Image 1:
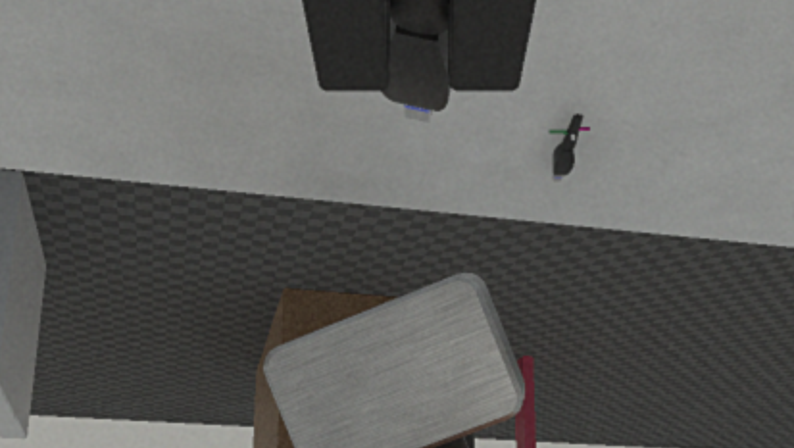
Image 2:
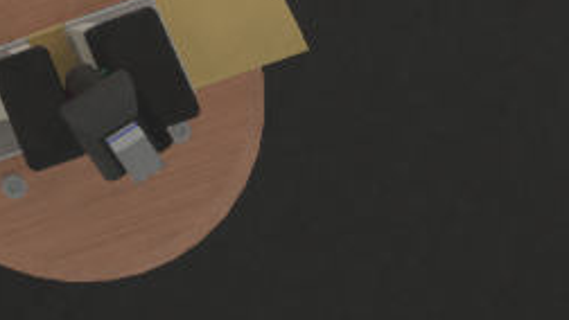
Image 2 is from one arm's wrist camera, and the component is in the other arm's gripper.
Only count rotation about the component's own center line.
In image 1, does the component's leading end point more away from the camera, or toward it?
away
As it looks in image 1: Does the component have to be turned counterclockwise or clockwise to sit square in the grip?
counterclockwise
